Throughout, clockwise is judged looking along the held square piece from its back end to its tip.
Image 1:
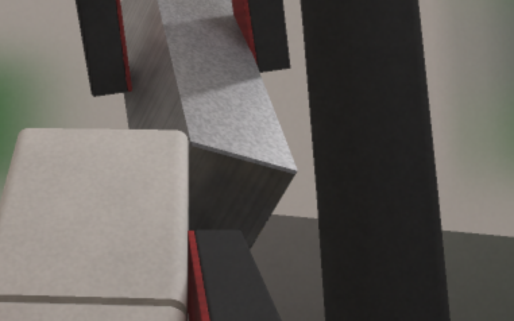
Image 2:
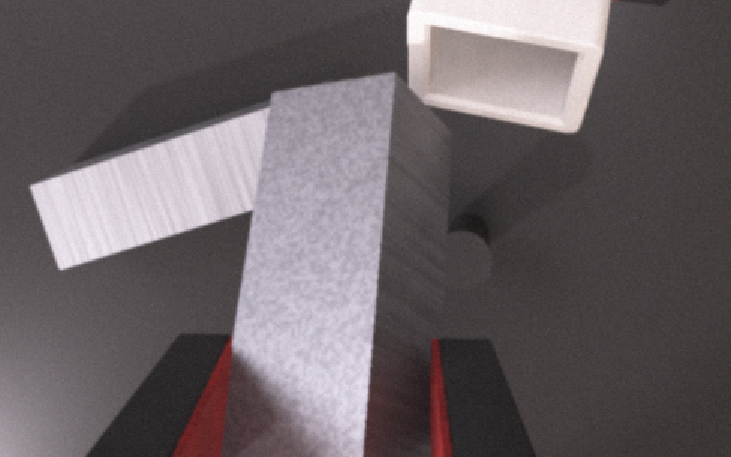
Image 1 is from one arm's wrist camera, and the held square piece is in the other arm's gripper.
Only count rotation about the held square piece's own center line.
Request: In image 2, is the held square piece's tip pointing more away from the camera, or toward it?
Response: Away

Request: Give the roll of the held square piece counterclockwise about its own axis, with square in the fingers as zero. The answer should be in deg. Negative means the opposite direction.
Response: 26

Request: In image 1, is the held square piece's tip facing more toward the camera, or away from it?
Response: Toward
